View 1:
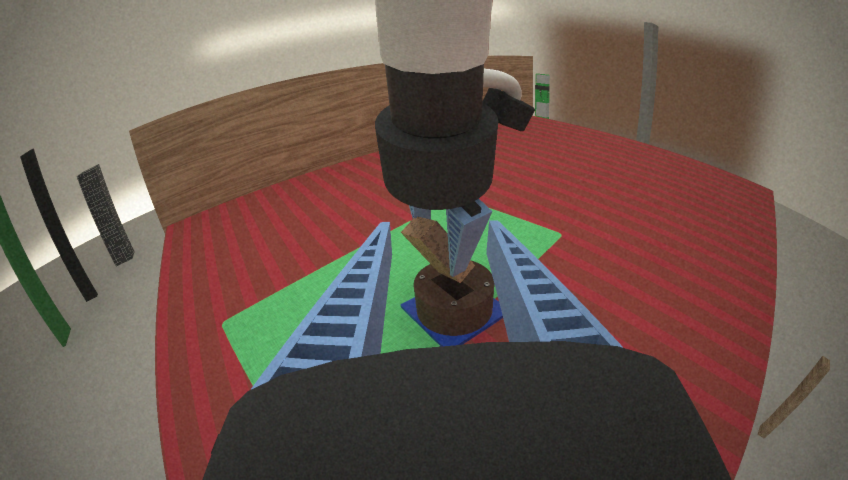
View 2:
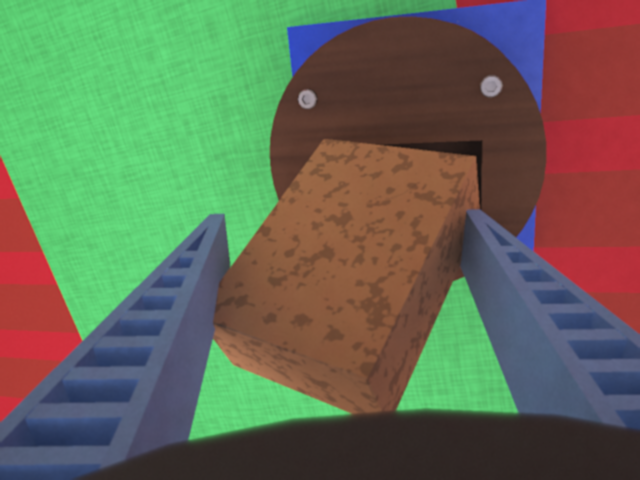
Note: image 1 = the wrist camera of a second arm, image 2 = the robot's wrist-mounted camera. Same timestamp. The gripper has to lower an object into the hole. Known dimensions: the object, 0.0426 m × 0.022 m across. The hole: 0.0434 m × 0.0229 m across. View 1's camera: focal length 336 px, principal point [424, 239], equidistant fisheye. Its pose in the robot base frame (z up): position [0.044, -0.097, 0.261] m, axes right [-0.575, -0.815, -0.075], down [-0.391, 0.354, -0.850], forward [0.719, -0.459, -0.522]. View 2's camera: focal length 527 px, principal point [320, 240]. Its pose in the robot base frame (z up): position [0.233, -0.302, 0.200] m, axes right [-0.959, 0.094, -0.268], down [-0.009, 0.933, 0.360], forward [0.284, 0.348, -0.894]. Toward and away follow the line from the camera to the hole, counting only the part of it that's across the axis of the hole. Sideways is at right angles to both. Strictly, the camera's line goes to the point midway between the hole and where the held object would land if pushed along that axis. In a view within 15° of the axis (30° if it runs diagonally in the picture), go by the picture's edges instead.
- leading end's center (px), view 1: [456, 269]
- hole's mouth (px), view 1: [451, 284]
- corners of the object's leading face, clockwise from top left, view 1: [451, 256], [475, 265], [460, 283], [438, 272]
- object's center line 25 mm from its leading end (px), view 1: [441, 253]
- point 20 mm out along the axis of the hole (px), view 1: [451, 269]
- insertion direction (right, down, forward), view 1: [0.07, 0.85, 0.52]
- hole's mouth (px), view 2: [408, 180]
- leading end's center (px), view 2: [401, 177]
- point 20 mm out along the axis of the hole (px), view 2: [399, 199]
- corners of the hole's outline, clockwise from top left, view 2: [336, 146], [482, 140], [481, 215], [342, 216]
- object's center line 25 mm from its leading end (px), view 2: [362, 244]
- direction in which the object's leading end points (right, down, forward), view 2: [0.47, -0.73, 0.50]
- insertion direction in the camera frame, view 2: [0.27, -0.36, 0.89]
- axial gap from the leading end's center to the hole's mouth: 17.6 mm
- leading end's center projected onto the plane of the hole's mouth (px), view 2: [408, 162]
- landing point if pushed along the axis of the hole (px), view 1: [456, 282]
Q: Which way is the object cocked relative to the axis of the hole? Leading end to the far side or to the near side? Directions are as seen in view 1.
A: far side
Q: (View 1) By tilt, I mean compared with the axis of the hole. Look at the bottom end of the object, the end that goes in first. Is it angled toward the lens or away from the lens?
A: away
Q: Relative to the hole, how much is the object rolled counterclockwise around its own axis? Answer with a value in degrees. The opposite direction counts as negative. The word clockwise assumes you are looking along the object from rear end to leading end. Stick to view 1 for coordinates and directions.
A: -1
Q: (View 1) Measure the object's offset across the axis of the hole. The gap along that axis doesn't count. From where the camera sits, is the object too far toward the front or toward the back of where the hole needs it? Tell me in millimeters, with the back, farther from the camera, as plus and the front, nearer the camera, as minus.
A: +3.1 mm
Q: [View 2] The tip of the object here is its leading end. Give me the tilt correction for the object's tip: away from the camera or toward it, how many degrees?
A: Away from the camera, 33°
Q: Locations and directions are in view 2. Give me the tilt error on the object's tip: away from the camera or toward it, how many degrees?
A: Toward the camera, 33°
